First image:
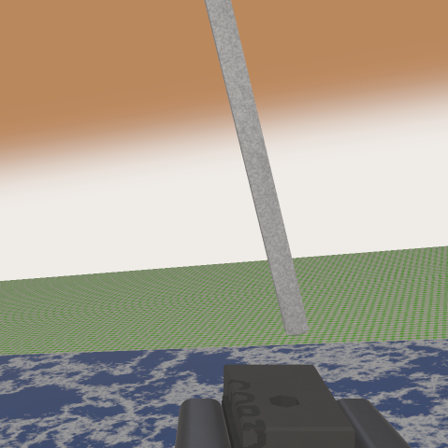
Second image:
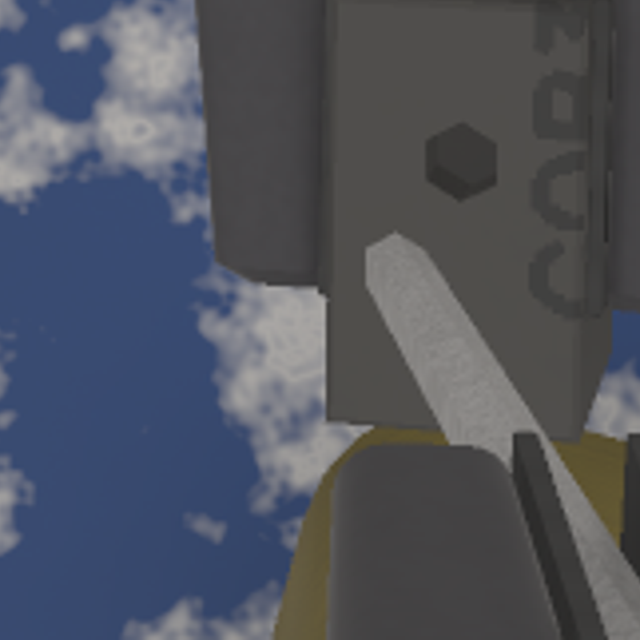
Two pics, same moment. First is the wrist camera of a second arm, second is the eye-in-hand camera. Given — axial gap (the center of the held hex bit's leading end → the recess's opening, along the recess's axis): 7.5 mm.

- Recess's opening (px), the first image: (284, 401)
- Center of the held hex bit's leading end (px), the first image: (297, 331)
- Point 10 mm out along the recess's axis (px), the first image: (286, 318)
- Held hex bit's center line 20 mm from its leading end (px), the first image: (258, 171)
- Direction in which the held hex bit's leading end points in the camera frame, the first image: [0.26, 0.94, 0.22]
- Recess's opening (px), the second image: (461, 162)
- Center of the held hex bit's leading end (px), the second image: (394, 265)
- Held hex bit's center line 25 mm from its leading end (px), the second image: (467, 389)
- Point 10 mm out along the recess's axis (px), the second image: (429, 210)
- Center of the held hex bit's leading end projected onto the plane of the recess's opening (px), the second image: (419, 227)
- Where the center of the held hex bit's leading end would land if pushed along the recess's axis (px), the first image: (295, 390)
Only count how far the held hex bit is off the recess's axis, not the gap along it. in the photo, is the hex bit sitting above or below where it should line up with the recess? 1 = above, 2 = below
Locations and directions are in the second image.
2
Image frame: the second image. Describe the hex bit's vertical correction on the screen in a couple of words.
Move it up
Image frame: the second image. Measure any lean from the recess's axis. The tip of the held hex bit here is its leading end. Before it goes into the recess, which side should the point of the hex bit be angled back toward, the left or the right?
It should be angled back toward the right.
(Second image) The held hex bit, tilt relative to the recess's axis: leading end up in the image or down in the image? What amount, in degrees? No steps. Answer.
4° down
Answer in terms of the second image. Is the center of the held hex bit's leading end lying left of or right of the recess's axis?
Left
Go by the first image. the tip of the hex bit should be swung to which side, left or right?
left
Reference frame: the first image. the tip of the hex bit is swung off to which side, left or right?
right
